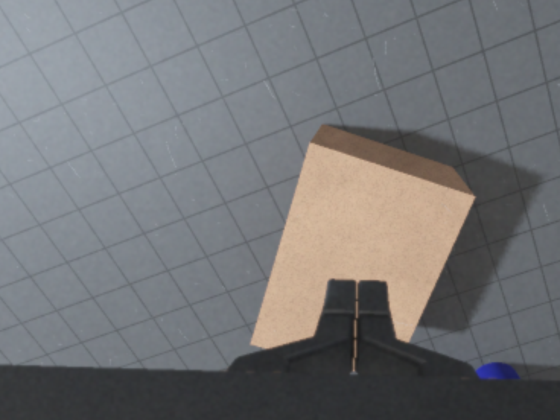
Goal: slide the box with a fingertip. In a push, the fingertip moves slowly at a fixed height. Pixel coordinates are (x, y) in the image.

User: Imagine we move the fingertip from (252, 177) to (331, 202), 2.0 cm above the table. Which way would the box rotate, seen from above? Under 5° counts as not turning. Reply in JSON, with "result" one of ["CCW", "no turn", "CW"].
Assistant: {"result": "CW"}
